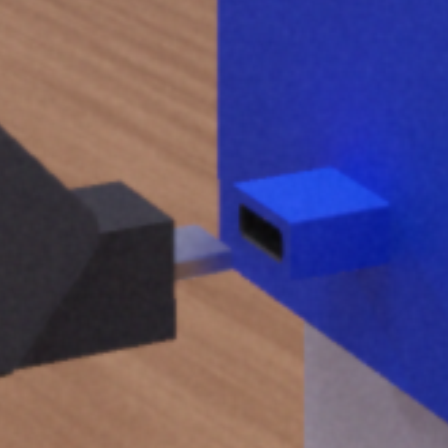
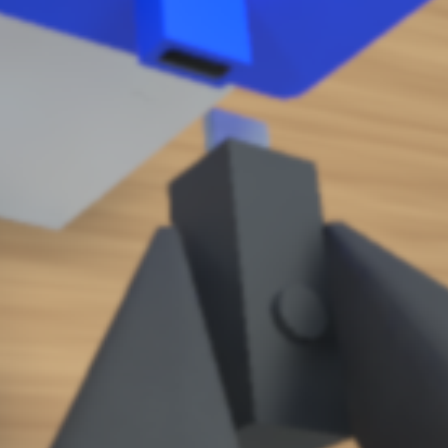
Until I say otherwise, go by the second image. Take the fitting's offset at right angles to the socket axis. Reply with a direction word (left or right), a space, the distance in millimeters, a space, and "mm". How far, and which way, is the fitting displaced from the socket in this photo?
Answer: right 4 mm

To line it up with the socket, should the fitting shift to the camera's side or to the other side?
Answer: the camera's side

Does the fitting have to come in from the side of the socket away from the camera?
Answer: Yes

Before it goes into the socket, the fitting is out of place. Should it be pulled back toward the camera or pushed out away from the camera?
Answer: Pulled back

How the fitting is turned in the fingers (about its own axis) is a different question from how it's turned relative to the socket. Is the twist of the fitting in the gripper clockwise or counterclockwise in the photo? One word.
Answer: clockwise

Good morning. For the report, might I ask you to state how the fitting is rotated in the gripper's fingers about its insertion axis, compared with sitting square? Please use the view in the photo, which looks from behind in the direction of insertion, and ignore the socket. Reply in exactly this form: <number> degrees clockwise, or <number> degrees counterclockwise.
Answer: 30 degrees clockwise

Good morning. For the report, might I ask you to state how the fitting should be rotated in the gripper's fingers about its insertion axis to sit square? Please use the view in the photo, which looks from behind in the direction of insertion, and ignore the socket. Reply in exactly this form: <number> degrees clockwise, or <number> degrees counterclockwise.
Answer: 30 degrees counterclockwise
